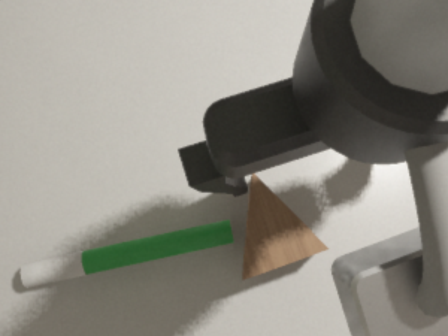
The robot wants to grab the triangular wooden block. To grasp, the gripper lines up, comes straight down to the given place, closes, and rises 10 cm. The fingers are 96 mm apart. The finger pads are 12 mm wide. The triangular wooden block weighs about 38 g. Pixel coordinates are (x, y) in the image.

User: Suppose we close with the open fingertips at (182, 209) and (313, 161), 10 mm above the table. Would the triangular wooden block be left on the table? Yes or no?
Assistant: No
